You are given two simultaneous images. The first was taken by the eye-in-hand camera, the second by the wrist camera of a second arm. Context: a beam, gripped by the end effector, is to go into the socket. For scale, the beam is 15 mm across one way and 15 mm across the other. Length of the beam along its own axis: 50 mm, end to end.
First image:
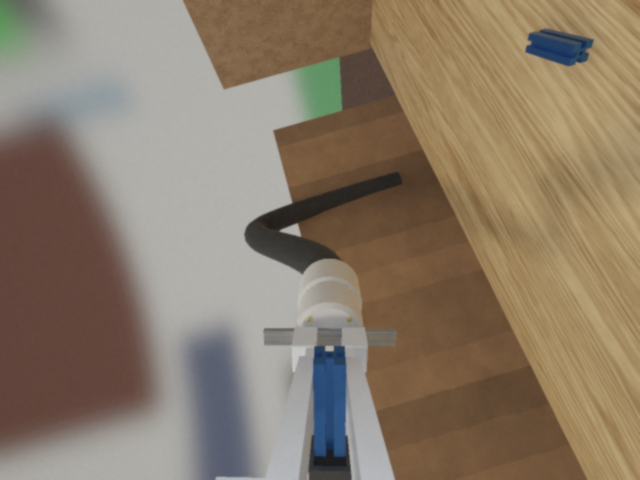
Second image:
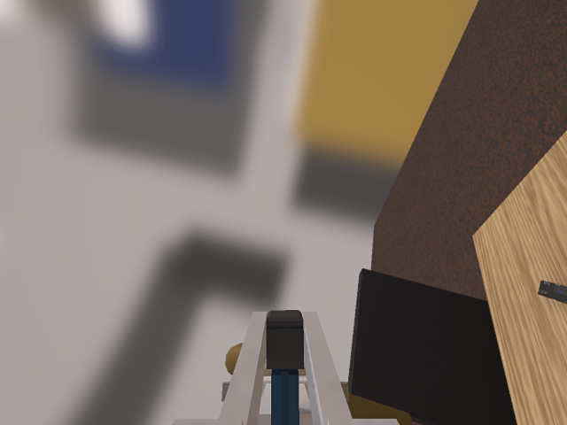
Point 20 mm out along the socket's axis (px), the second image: [285, 398]
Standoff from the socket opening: 0.003 m
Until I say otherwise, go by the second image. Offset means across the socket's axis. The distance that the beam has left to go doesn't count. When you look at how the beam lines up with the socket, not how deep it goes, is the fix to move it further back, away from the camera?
Yes
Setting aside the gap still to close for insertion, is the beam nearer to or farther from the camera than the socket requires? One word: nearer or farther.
nearer
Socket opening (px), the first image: [329, 451]
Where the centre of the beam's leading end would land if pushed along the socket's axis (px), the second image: [285, 362]
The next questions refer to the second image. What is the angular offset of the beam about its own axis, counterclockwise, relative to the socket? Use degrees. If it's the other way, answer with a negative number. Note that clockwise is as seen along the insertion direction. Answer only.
0
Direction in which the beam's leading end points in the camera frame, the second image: [0.00, -0.99, 0.12]
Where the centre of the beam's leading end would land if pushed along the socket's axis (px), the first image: [329, 448]
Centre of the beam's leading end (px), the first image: [329, 443]
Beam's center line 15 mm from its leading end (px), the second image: [285, 397]
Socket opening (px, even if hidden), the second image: [285, 361]
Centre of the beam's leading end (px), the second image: [285, 369]
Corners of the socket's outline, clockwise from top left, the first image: [314, 438], [344, 439], [346, 466], [313, 466]
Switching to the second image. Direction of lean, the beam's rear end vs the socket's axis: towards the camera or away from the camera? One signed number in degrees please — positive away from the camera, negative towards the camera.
0
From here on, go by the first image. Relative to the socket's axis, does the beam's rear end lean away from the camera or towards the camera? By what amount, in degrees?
0 degrees
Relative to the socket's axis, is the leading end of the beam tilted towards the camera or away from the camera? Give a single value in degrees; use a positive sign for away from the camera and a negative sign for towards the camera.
0
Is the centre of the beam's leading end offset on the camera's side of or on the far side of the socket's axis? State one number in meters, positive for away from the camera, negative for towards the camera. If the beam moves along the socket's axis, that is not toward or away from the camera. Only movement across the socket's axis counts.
+0.002
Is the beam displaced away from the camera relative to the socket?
Yes
